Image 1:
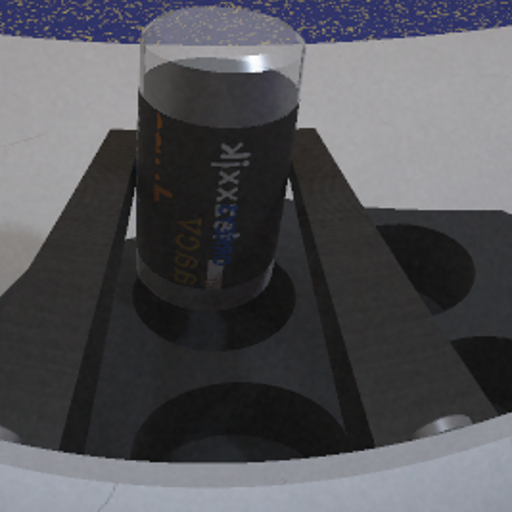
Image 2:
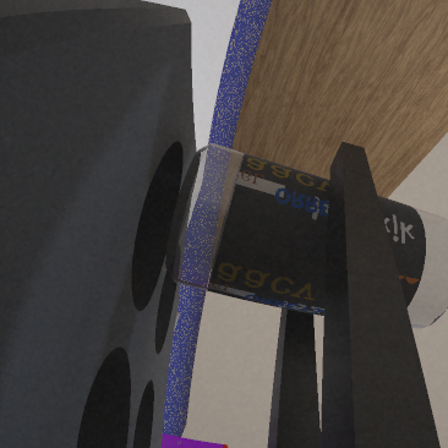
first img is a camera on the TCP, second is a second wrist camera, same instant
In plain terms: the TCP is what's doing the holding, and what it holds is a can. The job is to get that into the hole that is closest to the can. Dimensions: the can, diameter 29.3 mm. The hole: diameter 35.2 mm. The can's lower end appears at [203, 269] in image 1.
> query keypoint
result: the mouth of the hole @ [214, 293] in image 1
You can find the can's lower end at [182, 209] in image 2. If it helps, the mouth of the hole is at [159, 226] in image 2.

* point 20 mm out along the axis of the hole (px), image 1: [216, 230]
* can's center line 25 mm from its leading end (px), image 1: [211, 186]
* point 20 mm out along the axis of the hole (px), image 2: [252, 249]
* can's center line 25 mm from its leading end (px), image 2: [296, 241]
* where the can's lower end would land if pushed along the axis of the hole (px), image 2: [164, 204]
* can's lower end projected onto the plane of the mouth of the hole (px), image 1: [203, 280]

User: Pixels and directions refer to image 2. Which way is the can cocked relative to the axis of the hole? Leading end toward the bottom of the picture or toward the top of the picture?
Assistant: up

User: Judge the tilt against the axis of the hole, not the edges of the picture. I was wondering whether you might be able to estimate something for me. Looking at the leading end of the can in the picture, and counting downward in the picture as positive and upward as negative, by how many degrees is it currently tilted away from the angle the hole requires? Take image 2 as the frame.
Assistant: -1.9°

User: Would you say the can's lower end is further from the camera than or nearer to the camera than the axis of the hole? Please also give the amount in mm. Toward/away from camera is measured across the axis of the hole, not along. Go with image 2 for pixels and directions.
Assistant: further, 0.5 mm

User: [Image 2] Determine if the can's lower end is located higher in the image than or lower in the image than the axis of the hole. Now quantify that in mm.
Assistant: higher, 4.6 mm

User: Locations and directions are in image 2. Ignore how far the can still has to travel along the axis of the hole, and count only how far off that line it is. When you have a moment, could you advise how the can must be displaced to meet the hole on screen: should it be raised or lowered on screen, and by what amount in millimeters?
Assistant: Lowered, 4.6 mm

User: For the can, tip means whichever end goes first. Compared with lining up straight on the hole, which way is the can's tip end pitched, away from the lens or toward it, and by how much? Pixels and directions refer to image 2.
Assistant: Toward the lens, 1.9°

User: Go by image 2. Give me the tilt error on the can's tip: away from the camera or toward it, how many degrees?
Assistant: Toward the camera, 1.9°
